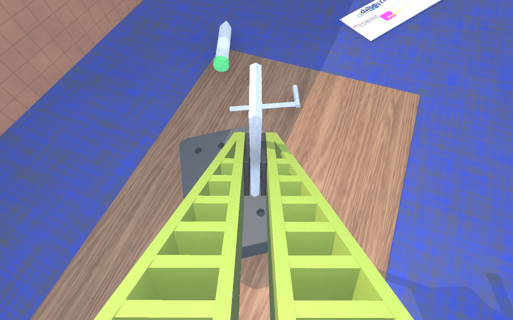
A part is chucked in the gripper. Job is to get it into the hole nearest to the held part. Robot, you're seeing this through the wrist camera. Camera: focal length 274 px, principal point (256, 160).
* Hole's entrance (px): (260, 212)
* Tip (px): (255, 192)
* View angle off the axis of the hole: 19°
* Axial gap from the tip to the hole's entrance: 32.6 mm
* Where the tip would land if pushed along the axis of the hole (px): (258, 212)
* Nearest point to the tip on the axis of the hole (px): (257, 192)
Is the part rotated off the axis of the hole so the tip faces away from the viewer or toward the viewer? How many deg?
1° toward
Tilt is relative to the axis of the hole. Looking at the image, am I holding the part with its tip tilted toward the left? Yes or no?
Yes
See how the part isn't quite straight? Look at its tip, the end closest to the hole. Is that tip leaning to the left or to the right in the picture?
Left
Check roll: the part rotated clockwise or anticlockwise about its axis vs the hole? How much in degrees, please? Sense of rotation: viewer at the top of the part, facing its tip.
Hard to tell from this view: probably between 20° clockwise and 11° anticlockwise. A closer look or another angle would help.
